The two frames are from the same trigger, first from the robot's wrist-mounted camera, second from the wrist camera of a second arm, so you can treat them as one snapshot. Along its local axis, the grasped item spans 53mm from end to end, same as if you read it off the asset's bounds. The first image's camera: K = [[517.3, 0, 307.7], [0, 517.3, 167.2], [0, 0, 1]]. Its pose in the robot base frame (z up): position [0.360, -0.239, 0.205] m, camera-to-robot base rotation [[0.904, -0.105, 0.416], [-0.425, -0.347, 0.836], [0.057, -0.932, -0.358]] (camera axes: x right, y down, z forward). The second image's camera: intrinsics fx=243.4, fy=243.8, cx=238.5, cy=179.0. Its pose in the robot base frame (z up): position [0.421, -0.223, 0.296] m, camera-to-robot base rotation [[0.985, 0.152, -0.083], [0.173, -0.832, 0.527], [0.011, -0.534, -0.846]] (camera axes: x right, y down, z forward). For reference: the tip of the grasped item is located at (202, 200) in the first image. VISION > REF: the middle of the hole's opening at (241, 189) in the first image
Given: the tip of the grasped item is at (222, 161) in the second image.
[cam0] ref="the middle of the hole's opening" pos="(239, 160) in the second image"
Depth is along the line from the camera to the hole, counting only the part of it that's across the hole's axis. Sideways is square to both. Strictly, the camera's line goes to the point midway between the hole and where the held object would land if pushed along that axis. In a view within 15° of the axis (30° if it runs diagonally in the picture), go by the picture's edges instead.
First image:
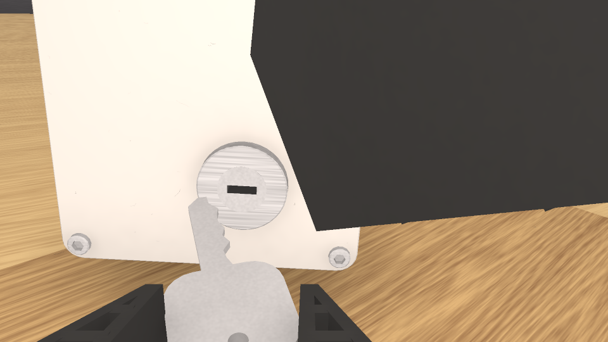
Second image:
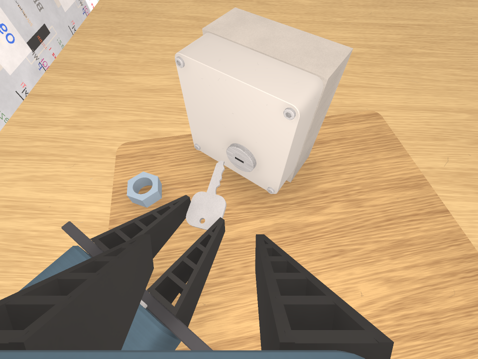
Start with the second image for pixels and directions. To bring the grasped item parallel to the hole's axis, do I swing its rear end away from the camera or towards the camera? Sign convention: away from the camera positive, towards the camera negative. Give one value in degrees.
-3
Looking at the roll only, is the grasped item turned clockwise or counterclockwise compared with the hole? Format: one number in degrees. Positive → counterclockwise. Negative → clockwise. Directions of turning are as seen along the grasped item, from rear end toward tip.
3
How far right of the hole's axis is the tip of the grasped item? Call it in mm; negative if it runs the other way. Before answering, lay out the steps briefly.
Tip at (222, 161), hole at (239, 160)
Gap along the axis ≈ 8.6 mm
Pushed straight in, it lands at (229, 154)
Its miss has a component of 11.2 px left
Scale that way ≈ 1.29 px/mm
Offset = 11.2 / 1.29 = 8.7 mm
Answer: -8.7
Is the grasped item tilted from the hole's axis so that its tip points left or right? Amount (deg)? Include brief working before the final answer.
Tip at (222, 161)
50 mm back along its center line: (201, 224)
If it were straight, that would be at (177, 209)
The difference has a component of 27.7 px right
At about 1.46 px/mm, that's 27.7 / 1.46 = 19.0 mm
Its rear end leans asin(19.0 / 50) = 22° that way, so its tip points left
Answer: 22° left
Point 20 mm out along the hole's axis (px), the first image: (231, 222)
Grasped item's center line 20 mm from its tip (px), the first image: (214, 250)
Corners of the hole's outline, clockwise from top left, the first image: (226, 185), (256, 186), (256, 194), (226, 192)
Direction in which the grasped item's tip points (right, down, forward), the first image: [-0.31, -0.54, 0.78]
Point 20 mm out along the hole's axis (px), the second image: (223, 177)
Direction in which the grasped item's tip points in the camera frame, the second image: [0.27, -0.90, 0.33]
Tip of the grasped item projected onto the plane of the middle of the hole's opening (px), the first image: (208, 187)
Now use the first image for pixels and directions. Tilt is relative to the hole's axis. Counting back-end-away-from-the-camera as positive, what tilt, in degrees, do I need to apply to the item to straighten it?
-6 degrees
